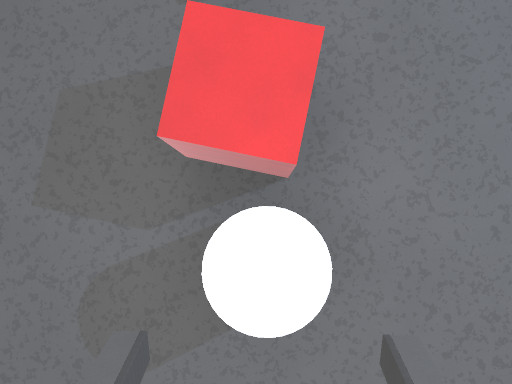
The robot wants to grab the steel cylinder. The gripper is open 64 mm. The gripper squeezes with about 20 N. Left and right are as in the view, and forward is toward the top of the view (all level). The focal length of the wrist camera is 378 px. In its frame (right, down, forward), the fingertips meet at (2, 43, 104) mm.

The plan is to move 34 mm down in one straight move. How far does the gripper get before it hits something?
All the way

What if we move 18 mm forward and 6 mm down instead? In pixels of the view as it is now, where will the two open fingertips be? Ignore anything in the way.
(156, 275) and (373, 277)

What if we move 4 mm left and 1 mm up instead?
(134, 345) and (368, 349)

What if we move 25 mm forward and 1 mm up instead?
(149, 255) and (380, 257)

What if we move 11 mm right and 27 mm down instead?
(204, 317) and (389, 320)

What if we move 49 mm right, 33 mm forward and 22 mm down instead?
(315, 224) and (507, 226)

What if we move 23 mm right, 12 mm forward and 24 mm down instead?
(236, 283) and (426, 286)

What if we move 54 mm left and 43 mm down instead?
(46, 305) and (208, 308)

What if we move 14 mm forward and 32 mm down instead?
(176, 274) and (352, 276)
